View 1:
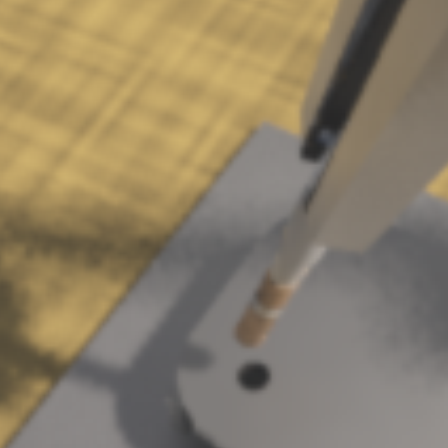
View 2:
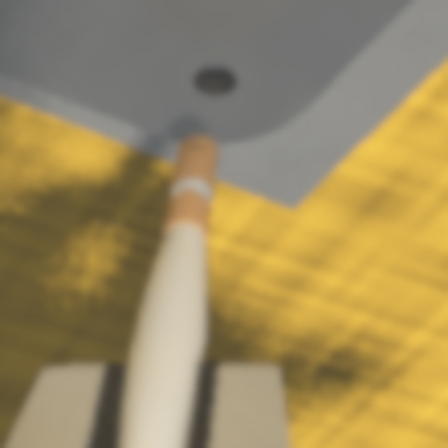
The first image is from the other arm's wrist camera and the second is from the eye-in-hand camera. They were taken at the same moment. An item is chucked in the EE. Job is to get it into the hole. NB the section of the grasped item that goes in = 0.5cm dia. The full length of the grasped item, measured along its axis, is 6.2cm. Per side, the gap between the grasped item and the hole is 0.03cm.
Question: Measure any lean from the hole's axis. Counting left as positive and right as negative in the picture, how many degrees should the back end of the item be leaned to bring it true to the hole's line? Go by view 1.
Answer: 19°

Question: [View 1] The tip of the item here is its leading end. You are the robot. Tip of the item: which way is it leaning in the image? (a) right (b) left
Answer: b

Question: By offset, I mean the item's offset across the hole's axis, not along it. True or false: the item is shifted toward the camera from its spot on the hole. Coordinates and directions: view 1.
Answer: False
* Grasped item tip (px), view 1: (248, 335)
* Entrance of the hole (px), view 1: (253, 376)
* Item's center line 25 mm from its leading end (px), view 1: (300, 248)
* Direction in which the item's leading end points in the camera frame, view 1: [-0.31, 0.61, 0.73]
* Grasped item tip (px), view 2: (198, 152)
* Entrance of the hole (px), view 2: (215, 81)
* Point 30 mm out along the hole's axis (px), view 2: (202, 286)
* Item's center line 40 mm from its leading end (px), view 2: (163, 378)
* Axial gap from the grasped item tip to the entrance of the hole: 10.9 mm
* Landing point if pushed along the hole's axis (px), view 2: (203, 83)
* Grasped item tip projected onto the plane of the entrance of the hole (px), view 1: (250, 368)
